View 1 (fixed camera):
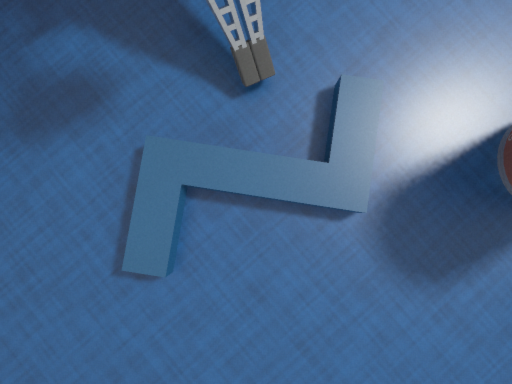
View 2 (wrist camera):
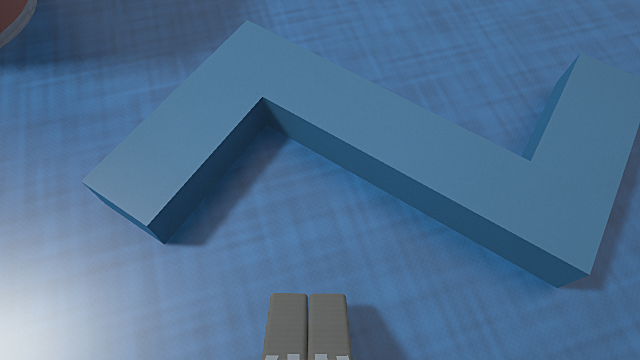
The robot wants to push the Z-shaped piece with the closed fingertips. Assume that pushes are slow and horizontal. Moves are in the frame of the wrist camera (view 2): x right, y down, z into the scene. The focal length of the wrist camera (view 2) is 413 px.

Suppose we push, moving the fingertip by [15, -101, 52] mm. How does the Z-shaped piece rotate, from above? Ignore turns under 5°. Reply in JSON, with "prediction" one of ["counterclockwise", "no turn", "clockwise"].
{"prediction": "clockwise"}

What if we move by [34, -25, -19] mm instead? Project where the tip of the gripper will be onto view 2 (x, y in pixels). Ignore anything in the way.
[452, 223]
